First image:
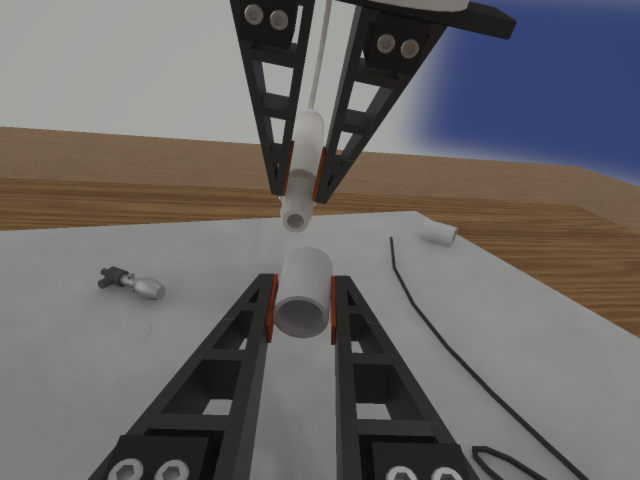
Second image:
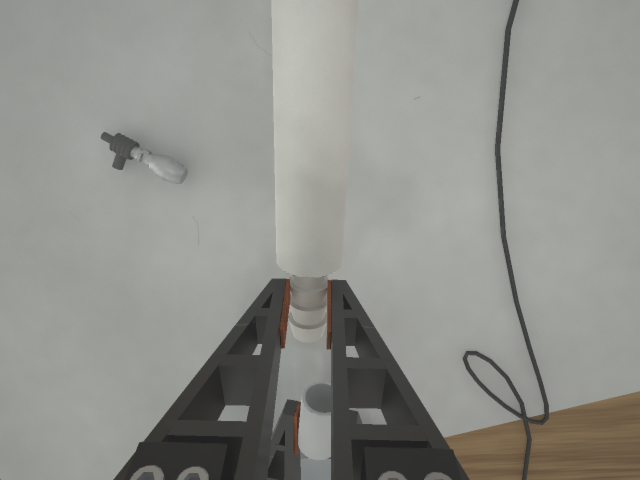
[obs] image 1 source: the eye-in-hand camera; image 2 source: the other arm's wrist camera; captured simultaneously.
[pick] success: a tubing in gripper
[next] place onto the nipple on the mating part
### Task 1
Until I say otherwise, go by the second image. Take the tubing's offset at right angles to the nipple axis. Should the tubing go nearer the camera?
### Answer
No
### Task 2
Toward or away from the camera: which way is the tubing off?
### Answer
Toward the camera
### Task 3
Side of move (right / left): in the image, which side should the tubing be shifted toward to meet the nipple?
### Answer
Left
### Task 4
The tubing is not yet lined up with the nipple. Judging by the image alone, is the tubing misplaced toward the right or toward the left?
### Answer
Toward the right
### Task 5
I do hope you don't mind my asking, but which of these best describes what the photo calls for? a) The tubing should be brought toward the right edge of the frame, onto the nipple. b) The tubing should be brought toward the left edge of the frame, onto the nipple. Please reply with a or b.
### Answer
b
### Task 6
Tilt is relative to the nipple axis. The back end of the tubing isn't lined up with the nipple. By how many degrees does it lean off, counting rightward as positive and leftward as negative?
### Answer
-3°
